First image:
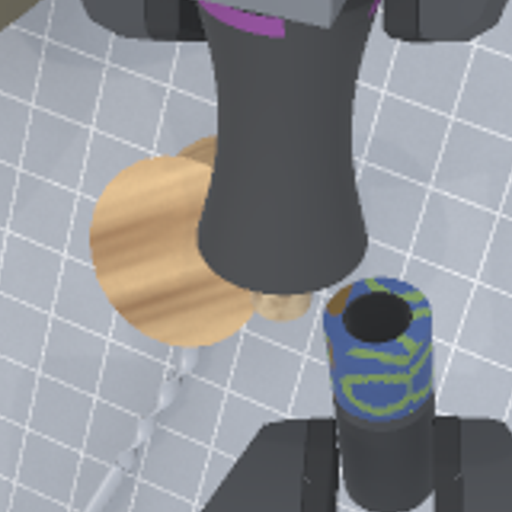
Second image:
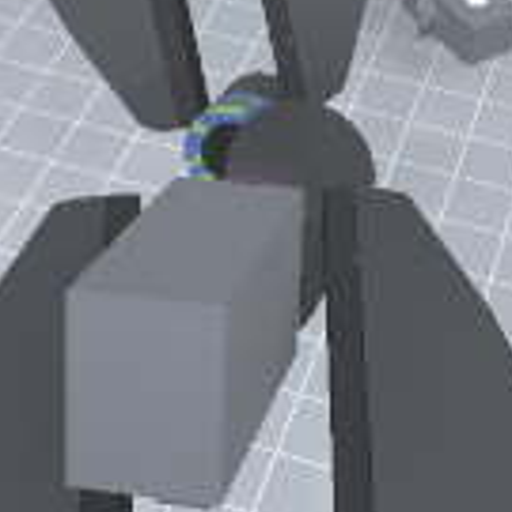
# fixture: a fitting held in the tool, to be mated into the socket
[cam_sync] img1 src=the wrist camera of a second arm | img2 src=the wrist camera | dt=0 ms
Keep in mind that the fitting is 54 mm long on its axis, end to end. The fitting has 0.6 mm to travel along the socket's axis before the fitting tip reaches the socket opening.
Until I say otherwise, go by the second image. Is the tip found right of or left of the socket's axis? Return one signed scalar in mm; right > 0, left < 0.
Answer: +7.9
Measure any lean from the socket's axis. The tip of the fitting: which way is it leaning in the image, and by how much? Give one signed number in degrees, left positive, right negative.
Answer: -6°
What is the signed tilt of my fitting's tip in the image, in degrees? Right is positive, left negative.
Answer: 6°
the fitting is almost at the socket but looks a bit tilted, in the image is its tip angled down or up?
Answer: its tip is angled up.
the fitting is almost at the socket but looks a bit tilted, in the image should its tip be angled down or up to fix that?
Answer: its tip should be angled down.
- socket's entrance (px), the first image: (377, 316)
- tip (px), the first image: (281, 301)
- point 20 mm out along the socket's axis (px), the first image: (362, 128)
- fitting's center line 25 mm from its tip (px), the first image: (287, 40)
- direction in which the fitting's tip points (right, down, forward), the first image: [-0.10, 0.72, 0.69]
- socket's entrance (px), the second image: (230, 151)
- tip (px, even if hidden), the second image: (315, 151)
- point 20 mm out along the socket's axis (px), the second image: (196, 197)
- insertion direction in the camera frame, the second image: [0.10, -0.12, 0.99]
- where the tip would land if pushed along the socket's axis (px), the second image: (315, 150)
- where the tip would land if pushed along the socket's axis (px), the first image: (282, 306)
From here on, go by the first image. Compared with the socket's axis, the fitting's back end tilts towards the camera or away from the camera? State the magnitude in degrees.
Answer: away, 3 degrees
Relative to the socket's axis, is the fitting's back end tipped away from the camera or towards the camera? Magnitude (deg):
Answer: away, 3 degrees
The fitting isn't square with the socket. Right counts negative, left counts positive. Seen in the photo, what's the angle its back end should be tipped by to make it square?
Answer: 7°
